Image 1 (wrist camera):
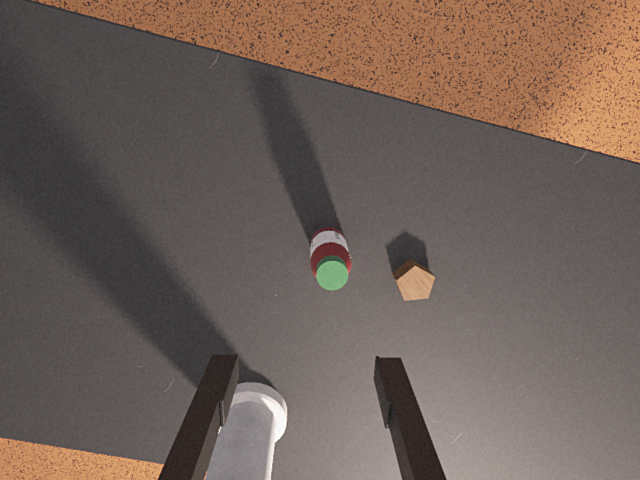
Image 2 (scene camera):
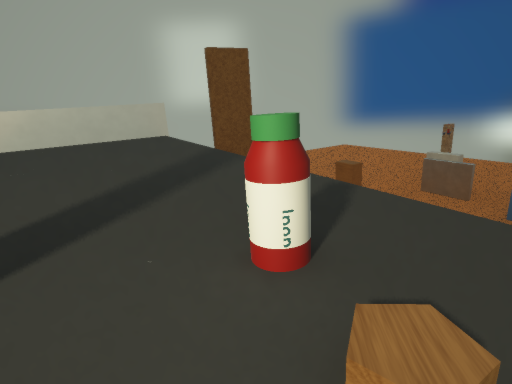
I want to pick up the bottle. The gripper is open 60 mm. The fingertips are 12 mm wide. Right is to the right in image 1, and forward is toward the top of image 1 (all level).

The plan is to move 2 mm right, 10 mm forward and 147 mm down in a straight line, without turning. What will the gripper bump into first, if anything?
Nothing
